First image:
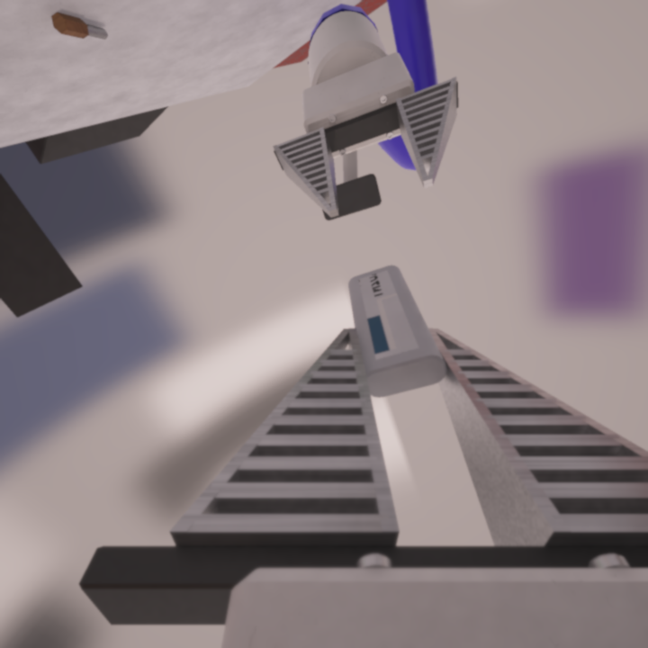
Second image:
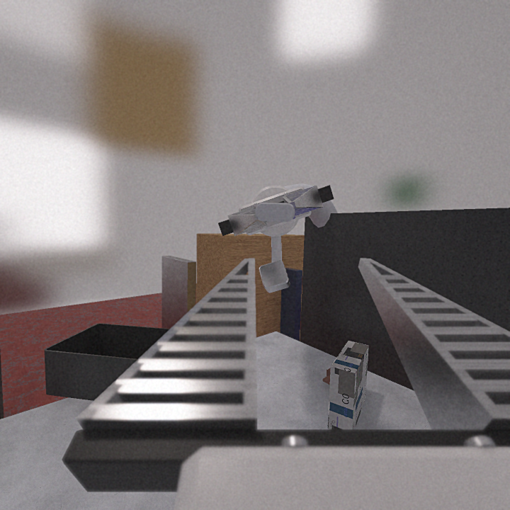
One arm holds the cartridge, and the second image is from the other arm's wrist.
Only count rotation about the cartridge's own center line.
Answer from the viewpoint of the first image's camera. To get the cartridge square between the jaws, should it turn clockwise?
Yes

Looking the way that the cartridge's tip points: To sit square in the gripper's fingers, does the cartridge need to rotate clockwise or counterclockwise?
Clockwise

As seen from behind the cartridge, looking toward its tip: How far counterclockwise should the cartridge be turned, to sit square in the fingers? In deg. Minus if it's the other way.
-20

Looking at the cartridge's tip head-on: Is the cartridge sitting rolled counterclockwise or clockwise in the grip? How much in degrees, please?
Clockwise, 20°
